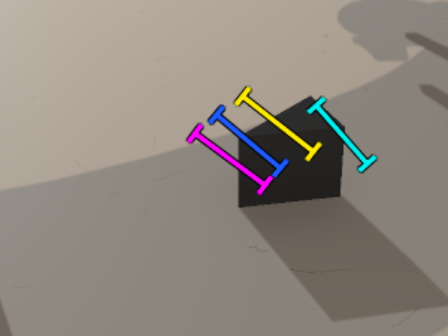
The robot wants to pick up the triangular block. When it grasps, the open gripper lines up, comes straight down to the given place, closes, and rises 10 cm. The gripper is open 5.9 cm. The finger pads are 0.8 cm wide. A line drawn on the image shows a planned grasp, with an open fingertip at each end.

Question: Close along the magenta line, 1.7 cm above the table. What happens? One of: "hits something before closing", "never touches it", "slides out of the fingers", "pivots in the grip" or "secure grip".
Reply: secure grip
